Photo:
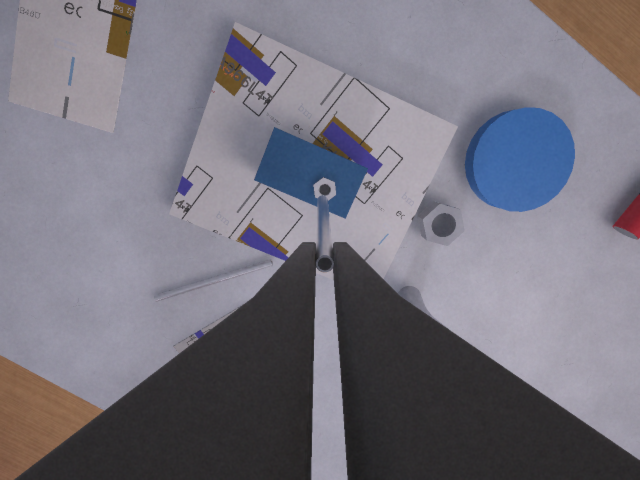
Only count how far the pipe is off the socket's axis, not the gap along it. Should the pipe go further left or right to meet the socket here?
right
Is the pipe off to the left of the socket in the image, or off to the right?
It's off to the left.
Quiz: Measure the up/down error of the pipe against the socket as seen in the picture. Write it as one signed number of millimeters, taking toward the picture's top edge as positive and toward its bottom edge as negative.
-4 mm
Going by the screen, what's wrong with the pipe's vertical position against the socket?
It's low
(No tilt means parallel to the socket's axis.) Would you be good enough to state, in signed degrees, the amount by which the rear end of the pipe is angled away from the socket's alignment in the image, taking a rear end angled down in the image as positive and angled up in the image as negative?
+4°
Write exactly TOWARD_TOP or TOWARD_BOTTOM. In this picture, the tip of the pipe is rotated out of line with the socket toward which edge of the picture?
TOWARD_TOP
